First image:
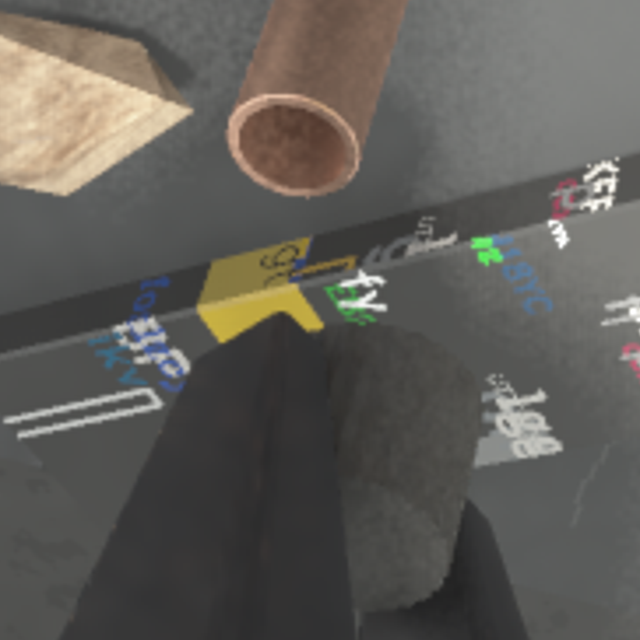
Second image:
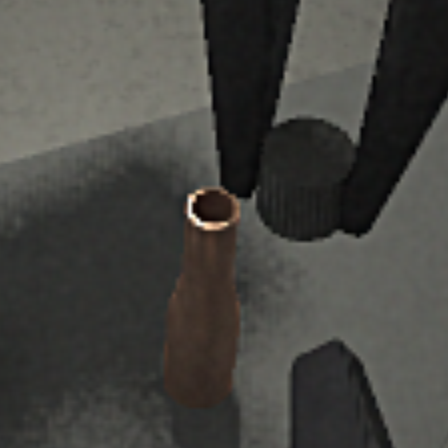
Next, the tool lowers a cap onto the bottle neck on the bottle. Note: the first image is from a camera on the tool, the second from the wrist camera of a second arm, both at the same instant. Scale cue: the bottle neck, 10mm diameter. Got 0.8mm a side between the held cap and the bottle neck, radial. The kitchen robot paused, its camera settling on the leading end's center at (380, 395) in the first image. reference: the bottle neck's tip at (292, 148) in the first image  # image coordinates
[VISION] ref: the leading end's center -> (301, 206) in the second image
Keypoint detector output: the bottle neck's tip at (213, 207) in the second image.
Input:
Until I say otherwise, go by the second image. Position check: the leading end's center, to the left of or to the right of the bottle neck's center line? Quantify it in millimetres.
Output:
right, 16 mm
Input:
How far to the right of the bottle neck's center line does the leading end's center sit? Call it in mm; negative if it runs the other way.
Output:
16
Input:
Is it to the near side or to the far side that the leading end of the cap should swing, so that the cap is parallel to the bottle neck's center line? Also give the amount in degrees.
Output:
0°
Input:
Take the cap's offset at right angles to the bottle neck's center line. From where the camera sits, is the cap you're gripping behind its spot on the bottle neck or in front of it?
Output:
In front
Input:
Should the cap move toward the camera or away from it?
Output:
away
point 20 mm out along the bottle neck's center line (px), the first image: (227, 342)
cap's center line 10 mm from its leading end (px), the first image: (352, 496)
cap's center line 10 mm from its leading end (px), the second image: (306, 169)
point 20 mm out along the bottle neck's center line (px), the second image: (219, 134)
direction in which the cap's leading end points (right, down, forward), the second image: [0.01, 0.66, 0.76]
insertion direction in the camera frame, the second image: [0.00, 0.66, 0.75]
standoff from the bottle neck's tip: 10 mm
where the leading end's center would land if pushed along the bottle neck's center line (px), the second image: (295, 242)
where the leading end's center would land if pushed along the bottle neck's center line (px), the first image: (405, 298)
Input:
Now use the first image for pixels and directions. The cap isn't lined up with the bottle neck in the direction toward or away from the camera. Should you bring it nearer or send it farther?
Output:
Nearer
